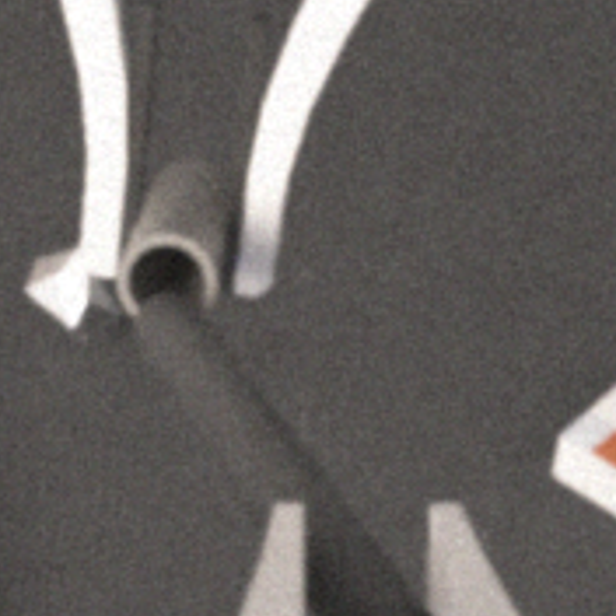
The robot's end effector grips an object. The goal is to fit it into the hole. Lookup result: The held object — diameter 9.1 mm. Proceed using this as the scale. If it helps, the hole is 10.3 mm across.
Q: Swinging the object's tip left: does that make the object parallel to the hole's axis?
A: No
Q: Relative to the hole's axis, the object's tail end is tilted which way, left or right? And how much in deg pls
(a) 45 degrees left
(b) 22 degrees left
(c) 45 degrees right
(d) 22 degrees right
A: d
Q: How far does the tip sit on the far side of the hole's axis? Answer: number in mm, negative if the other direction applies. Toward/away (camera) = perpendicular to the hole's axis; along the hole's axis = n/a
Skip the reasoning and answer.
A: 5
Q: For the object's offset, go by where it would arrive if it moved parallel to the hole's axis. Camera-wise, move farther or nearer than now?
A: Nearer
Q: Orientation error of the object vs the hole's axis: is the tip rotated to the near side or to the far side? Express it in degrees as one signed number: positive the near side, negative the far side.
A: 1
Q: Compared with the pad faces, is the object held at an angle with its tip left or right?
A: Left
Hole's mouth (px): (166, 282)
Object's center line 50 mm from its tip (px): (298, 511)
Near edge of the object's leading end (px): (170, 298)
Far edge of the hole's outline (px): (156, 318)
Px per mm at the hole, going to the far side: 7.4
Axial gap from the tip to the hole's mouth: 1 mm
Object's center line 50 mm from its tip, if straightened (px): (123, 467)
